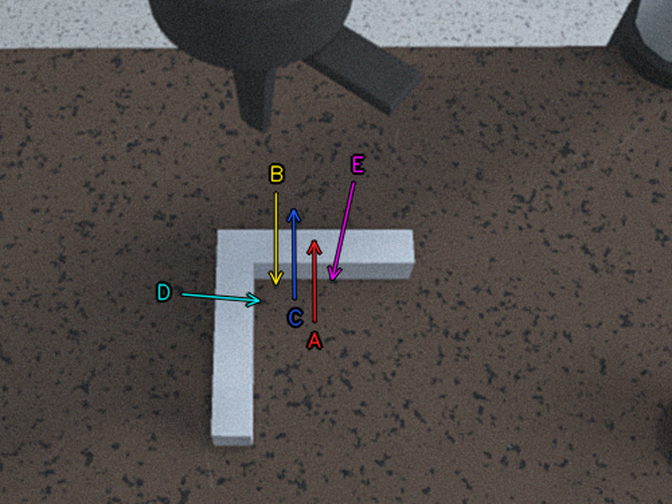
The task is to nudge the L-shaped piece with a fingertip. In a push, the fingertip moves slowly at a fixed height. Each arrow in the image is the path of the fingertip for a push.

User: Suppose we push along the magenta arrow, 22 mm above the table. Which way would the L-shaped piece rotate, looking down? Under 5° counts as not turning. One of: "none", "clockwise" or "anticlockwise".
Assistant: clockwise

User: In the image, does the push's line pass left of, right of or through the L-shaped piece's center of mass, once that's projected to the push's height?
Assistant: Right of it

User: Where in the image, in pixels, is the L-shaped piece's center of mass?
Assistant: [277, 298]

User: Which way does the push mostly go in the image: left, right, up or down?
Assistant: down

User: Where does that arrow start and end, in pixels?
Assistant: From [353, 182] to [332, 278]
